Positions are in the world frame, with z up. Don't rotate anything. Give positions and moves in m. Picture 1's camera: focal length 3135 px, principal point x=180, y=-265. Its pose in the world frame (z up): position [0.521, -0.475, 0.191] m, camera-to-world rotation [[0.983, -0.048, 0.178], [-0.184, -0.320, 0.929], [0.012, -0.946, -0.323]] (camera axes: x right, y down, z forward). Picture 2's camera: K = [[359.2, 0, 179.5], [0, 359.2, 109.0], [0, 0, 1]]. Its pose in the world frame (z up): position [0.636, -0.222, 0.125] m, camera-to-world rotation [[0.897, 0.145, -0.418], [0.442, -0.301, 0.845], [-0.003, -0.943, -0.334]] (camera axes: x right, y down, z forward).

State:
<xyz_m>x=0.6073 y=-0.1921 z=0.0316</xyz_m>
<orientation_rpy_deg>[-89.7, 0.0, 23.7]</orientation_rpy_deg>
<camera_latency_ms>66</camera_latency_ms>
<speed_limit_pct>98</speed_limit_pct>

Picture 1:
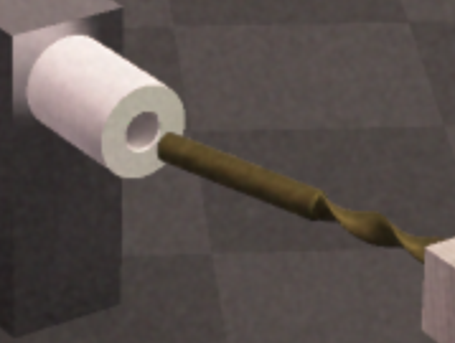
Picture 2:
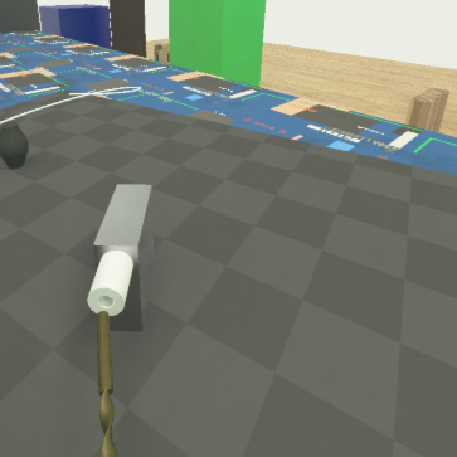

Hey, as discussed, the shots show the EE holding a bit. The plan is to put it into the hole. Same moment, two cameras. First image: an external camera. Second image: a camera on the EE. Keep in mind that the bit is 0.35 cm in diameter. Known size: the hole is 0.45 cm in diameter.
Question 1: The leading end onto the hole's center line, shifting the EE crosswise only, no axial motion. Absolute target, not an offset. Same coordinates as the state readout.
x=0.6073 y=-0.1921 z=0.0316
